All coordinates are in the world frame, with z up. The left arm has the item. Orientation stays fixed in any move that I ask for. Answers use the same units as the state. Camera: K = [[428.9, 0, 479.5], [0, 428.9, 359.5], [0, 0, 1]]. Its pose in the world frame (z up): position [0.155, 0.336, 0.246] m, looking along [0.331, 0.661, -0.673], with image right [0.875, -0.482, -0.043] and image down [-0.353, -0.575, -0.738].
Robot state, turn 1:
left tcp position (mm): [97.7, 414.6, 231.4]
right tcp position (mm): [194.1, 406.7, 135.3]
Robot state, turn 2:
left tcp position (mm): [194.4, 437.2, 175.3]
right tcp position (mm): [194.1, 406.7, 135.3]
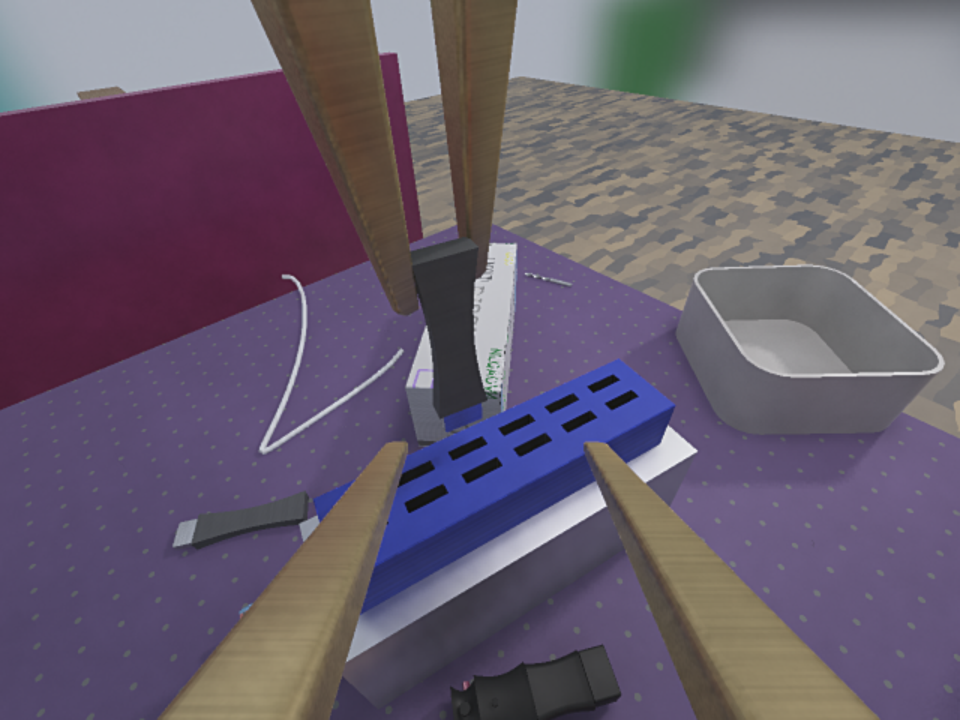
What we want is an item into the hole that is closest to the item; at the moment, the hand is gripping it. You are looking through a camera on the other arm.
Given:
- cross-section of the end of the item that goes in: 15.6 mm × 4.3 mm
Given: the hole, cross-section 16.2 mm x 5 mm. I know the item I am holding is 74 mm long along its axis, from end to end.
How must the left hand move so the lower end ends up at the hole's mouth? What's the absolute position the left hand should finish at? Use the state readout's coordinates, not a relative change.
[194.4, 434.7, 161.2]

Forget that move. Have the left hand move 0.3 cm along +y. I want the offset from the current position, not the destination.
[0.0, 3.0, 0.0]

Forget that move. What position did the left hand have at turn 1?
[97.7, 414.6, 231.4]

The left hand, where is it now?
[194.4, 437.2, 175.3]
